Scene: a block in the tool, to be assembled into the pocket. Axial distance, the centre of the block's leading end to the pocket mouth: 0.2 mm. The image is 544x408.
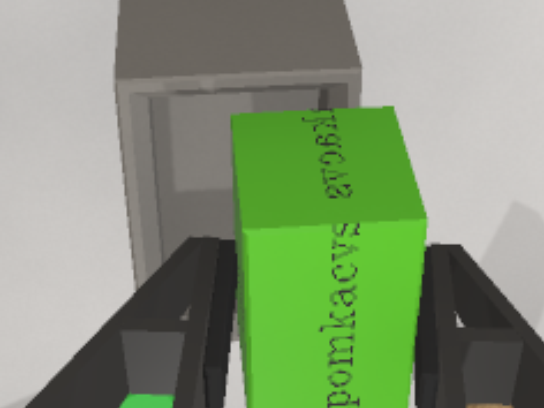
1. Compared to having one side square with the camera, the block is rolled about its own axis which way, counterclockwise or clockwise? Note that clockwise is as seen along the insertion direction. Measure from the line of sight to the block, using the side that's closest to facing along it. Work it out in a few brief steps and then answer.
Across its leading end, its midline runs from (237, 222) to (381, 214)
Square to the camera, that would run from (239, 231) to (381, 205)
So it's rolled about 9° clockwise
=> Clockwise

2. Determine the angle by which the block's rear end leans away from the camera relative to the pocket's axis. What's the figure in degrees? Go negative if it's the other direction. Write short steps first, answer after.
Leading end at (310, 218)
20 mm back along its center line: (330, 332)
If it were straight, that would be at (329, 332)
The difference has a component of 0.0 px away from the camera
At about 6.56 px/mm, that's 0.0 / 6.56 = 0.0 mm
Its rear end leans asin(0.0 / 20) = 0° that way
=> 0

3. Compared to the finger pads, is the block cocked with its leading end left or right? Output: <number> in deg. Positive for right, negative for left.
-8

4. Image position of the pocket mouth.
(242, 221)

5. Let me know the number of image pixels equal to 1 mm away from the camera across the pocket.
6.5

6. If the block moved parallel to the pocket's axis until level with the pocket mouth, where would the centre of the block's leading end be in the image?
(309, 217)
